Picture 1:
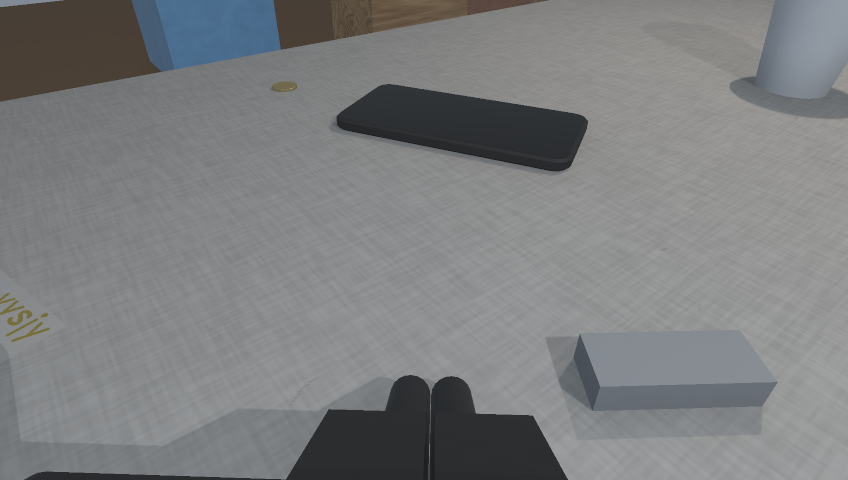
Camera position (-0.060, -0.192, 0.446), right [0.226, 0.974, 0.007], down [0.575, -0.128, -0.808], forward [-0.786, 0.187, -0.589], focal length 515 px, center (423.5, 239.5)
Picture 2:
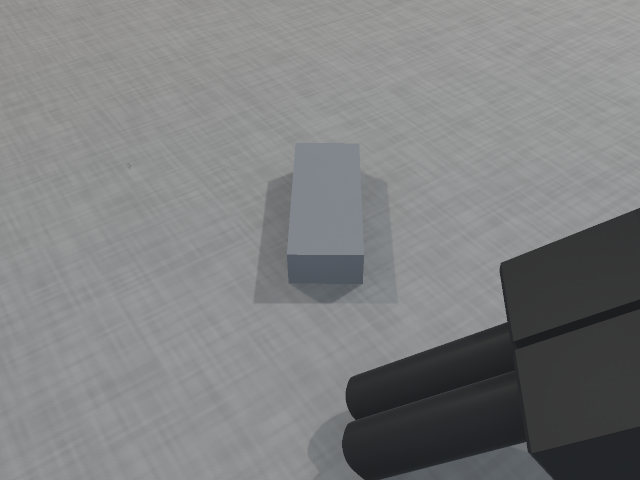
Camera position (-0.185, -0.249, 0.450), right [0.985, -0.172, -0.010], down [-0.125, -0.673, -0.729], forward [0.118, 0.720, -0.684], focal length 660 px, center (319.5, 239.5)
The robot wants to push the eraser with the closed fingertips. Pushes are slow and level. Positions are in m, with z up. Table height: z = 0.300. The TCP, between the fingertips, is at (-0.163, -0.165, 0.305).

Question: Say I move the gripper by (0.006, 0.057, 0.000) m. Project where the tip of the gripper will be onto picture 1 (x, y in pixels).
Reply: (597, 380)

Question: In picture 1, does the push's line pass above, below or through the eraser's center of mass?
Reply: Through it

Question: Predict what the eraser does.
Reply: It slides along with almost no turn.

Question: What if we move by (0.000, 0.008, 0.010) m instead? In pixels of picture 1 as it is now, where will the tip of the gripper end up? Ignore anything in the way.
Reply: (456, 372)

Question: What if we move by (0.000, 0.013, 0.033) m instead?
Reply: (475, 318)
